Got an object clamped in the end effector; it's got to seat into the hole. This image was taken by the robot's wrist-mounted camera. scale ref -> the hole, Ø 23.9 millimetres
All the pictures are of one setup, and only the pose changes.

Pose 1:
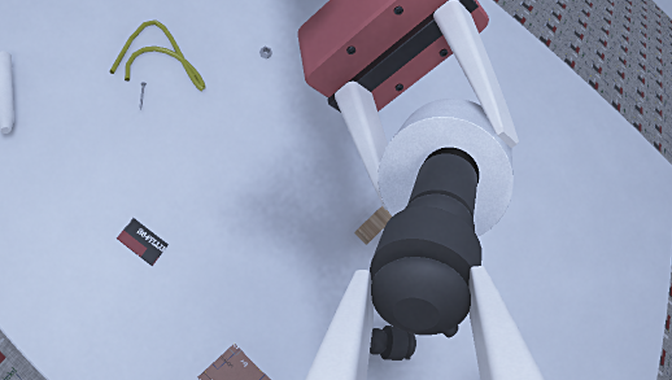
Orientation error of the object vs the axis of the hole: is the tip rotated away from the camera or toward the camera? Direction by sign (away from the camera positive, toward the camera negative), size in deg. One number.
-8.2
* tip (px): (447, 178)

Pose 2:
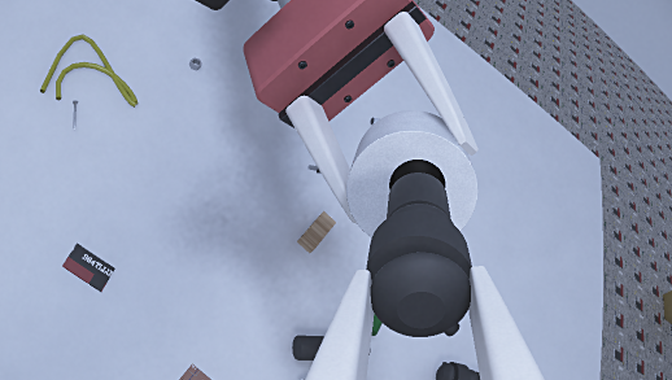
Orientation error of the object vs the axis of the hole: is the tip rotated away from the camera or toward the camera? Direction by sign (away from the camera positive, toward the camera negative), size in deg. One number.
0.0
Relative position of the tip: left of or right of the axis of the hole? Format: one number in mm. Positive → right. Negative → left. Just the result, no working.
0
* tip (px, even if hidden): (417, 198)
